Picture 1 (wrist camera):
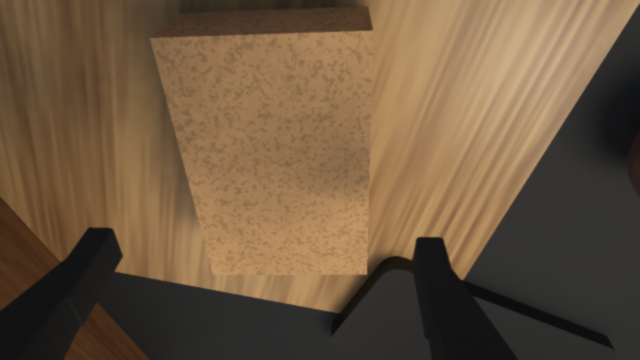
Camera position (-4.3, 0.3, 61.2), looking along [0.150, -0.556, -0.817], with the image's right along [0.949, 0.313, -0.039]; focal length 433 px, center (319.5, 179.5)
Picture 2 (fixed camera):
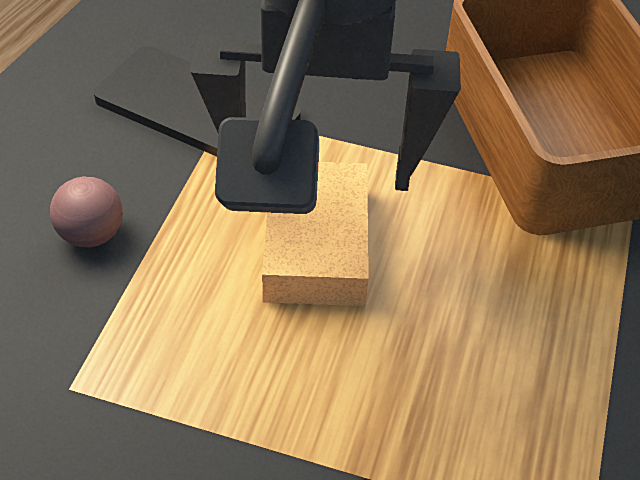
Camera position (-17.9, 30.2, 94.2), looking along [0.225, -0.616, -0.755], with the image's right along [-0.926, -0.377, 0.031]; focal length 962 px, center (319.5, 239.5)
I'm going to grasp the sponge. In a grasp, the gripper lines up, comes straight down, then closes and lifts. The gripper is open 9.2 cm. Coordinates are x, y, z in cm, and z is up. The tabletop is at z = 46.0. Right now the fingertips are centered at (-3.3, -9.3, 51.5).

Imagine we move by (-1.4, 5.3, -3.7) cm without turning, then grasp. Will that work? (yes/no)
yes

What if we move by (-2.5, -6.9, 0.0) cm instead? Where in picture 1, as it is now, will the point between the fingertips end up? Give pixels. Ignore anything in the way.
(160, 351)

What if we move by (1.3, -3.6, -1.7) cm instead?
(281, 287)

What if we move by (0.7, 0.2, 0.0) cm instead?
(288, 248)

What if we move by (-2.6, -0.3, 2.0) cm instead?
(157, 282)
